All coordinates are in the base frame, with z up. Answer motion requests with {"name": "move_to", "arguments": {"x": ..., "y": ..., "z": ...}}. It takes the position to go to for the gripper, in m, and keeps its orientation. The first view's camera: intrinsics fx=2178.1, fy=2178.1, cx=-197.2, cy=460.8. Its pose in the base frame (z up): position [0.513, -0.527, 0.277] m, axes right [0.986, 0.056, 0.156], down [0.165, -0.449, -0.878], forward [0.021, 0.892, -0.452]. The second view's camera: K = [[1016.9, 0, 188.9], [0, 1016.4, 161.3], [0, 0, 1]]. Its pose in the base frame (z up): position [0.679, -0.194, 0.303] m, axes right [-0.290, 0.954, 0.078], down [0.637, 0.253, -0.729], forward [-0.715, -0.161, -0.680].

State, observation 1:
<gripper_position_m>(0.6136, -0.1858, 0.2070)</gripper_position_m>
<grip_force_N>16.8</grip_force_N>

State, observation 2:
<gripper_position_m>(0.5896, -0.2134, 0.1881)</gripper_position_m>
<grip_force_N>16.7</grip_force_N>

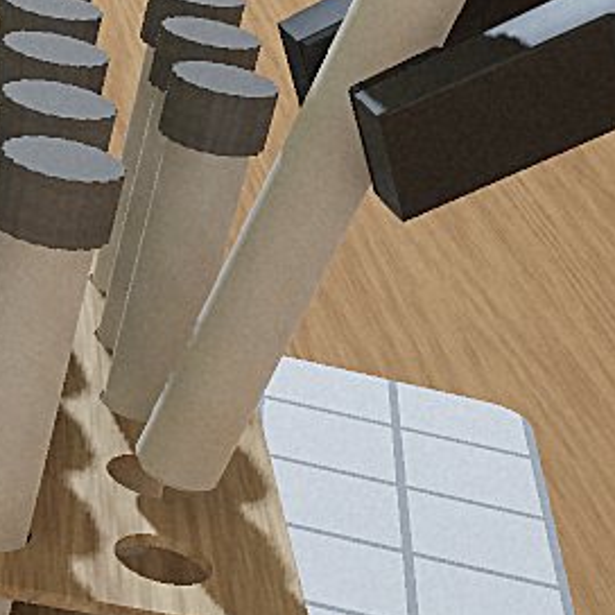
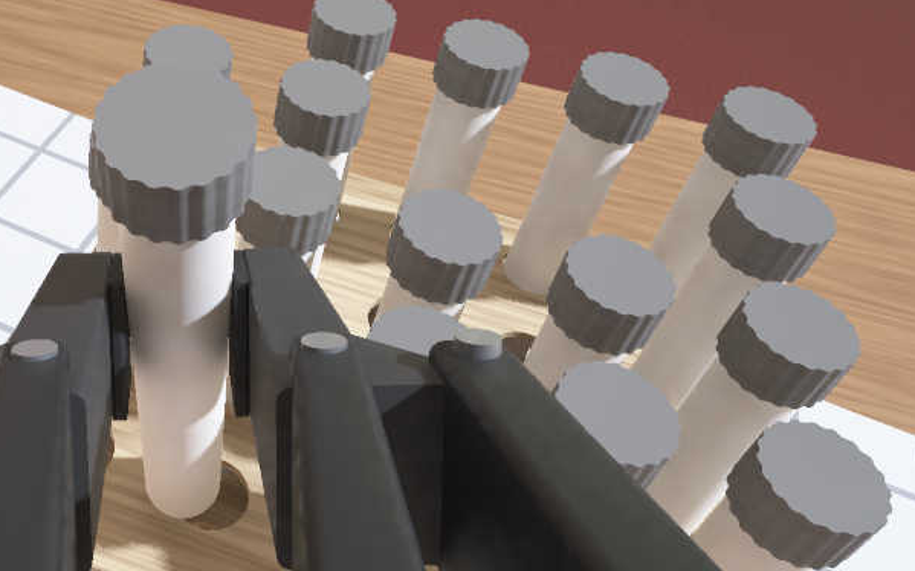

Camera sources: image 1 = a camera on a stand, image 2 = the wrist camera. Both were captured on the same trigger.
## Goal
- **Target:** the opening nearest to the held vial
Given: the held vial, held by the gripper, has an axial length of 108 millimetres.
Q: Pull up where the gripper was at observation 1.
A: (0.6136, -0.1858, 0.2070)
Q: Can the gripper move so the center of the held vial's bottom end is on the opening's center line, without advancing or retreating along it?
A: {"name": "move_to", "arguments": {"x": 0.5875, "y": -0.2081, "z": 0.1881}}
